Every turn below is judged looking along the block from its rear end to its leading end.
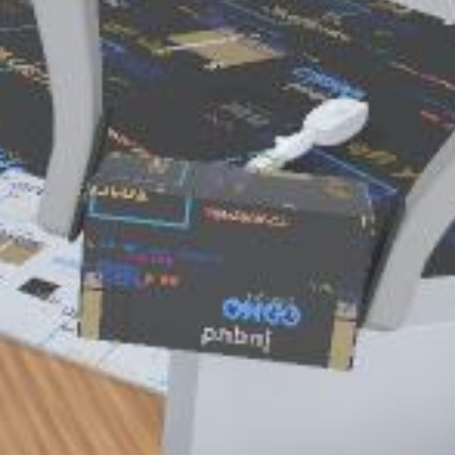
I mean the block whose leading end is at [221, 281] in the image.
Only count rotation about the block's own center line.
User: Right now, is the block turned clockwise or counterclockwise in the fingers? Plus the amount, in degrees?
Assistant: Clockwise, 10.3°
